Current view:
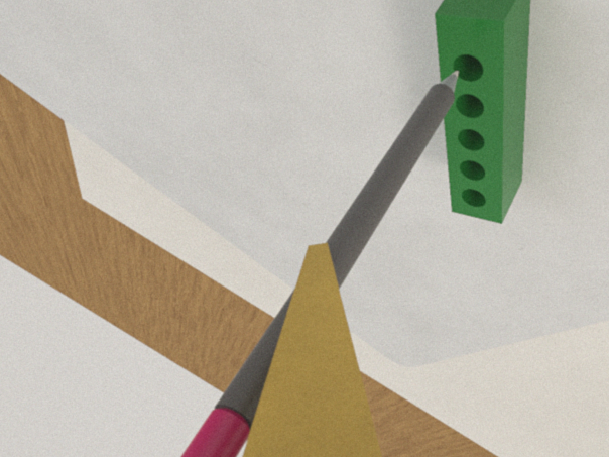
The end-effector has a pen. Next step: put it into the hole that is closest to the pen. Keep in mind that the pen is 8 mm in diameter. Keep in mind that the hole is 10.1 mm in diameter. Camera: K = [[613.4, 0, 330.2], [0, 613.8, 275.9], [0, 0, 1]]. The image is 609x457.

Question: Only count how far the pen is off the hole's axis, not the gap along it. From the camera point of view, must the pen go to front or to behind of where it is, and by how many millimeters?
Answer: To behind, 4 mm
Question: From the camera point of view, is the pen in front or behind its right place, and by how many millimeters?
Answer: In front, 4 mm
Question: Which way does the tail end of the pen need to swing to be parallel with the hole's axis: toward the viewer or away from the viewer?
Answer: away
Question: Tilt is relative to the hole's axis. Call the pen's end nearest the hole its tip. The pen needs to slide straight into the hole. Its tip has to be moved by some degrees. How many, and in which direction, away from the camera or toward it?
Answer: 11.6 degrees, toward the camera.
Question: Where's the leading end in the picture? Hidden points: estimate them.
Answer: x=456, y=71
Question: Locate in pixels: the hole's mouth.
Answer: x=468, y=68
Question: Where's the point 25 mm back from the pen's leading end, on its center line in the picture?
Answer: x=430, y=112
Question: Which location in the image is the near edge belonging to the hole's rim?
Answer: x=474, y=57
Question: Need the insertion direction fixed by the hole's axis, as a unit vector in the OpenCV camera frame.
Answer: [0.47, -0.77, 0.44]
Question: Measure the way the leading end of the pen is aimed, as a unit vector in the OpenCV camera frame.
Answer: [0.42, -0.67, 0.61]
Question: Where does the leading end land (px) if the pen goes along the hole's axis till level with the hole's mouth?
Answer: x=466, y=56
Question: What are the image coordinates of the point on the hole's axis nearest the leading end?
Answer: x=459, y=83
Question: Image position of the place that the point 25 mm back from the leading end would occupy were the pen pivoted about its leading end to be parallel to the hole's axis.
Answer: x=424, y=124
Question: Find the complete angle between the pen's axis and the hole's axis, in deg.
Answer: 11.7
